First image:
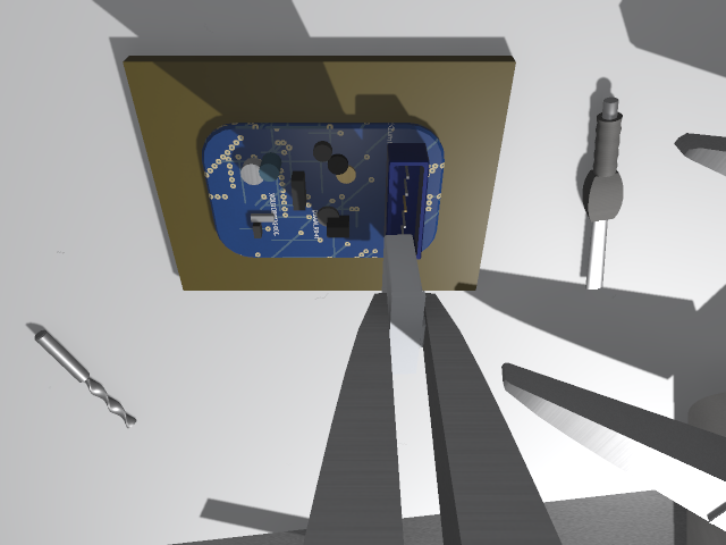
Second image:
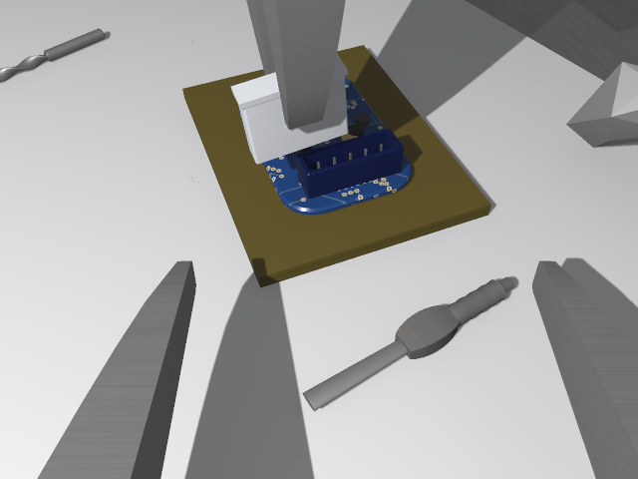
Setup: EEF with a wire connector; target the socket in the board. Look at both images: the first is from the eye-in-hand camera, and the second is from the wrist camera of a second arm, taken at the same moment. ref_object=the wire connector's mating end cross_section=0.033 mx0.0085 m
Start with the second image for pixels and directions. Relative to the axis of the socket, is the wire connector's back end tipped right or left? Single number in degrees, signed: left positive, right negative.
3
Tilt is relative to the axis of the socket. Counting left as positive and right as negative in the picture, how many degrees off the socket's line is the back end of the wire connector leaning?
3°
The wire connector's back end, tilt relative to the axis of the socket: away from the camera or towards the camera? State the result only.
Towards
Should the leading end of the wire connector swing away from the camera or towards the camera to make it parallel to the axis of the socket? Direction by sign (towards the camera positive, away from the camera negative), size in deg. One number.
5
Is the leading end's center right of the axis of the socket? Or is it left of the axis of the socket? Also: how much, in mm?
Left, 17.4 mm
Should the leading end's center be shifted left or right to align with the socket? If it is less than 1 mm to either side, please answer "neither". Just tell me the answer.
Right
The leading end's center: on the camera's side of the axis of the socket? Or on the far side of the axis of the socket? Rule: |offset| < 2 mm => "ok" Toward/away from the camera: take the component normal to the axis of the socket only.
Camera's side
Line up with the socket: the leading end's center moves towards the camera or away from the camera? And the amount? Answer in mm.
Away, 3.4 mm
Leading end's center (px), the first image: (395, 273)
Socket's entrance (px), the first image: (406, 214)
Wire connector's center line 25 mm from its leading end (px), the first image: (404, 334)
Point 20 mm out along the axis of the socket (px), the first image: (410, 253)
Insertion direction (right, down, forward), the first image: [0.00, -0.64, 0.77]
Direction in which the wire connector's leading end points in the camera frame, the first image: [-0.05, -0.70, 0.71]
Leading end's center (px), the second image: (299, 141)
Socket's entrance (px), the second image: (350, 150)
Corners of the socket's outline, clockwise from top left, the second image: (300, 154), (388, 130), (399, 145), (309, 171)
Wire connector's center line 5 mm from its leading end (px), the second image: (297, 130)
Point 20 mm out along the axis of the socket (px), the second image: (350, 103)
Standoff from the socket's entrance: 7.7 mm
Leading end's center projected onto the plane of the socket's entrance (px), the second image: (300, 158)
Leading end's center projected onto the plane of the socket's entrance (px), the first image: (394, 258)
